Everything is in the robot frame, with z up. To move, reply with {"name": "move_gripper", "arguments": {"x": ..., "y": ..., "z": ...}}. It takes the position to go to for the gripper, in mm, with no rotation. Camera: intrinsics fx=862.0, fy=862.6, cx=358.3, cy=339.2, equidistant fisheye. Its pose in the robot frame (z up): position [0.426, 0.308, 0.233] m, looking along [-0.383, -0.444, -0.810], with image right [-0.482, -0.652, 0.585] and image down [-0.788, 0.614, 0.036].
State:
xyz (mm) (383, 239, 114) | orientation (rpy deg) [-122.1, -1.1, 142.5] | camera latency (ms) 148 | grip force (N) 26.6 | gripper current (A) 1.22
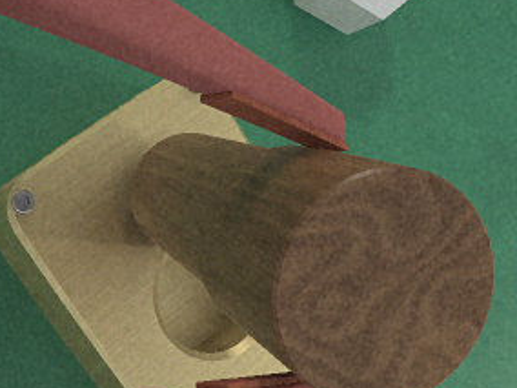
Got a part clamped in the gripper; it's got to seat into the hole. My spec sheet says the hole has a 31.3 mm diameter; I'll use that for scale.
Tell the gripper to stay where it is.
{"name": "move_gripper", "arguments": {"x": 383, "y": 239, "z": 114}}

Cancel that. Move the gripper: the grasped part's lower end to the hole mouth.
{"name": "move_gripper", "arguments": {"x": 356, "y": 246, "z": 108}}
